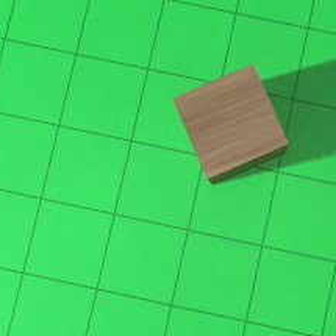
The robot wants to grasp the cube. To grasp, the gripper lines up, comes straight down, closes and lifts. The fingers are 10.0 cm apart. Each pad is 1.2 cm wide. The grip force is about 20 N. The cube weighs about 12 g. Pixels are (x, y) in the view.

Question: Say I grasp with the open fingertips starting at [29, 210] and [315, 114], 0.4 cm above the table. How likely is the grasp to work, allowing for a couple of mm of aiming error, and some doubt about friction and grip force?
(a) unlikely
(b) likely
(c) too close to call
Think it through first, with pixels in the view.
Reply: Way in: clear.
The fingers overlap it by 2.3 cm from their tips.
Width at the pads: 2.7 cm
Once gripped, the pads press on it head-on.
Weight: about 12 g
Center of mass: [232, 127], 0.3 cm horizontally from the middle of where it's gripped
The pads can hold that.
Answer: b
